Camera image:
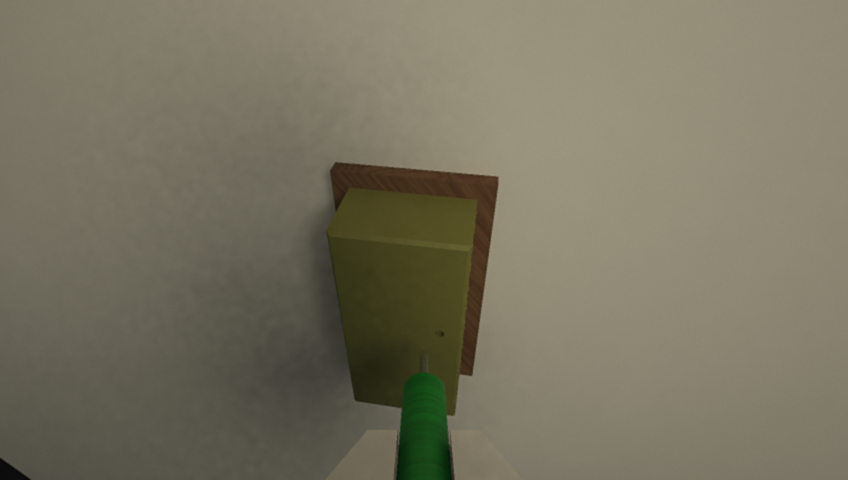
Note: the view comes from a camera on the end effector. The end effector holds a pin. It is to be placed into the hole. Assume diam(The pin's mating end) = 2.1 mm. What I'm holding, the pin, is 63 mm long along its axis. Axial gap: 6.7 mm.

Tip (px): (424, 349)
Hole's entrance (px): (439, 333)
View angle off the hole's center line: 51.4°
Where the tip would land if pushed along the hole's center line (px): (427, 331)
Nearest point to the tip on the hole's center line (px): (436, 351)

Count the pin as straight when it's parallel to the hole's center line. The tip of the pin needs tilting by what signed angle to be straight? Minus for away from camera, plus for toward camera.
+25.0°

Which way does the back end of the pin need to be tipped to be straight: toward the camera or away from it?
The back end needs to be tipped away from the camera.

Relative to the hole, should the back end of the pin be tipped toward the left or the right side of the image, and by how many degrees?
Toward the left side, 5.8 degrees

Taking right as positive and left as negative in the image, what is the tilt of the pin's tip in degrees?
-5.8°
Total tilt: 25.6°
